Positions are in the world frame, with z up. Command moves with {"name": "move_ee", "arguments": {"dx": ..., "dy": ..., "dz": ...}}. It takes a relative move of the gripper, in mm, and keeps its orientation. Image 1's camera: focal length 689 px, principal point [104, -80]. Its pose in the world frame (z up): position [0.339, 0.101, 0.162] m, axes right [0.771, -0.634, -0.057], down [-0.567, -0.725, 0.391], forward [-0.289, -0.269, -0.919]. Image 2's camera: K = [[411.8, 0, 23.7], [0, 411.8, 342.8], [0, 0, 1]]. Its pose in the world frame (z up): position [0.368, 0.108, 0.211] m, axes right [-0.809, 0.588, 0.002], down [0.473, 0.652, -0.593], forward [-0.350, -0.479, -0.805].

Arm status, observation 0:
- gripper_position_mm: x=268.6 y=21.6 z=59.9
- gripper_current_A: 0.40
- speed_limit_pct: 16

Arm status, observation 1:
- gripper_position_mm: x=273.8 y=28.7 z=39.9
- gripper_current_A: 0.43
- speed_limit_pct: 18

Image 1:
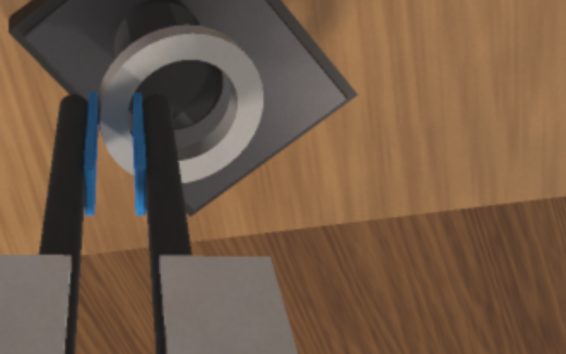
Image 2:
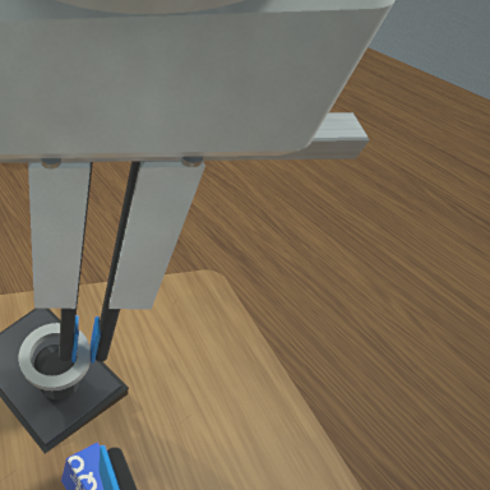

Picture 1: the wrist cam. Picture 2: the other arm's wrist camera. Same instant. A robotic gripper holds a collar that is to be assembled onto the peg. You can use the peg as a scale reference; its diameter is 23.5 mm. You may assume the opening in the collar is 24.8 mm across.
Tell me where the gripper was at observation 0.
x=268.6 y=21.6 z=59.9
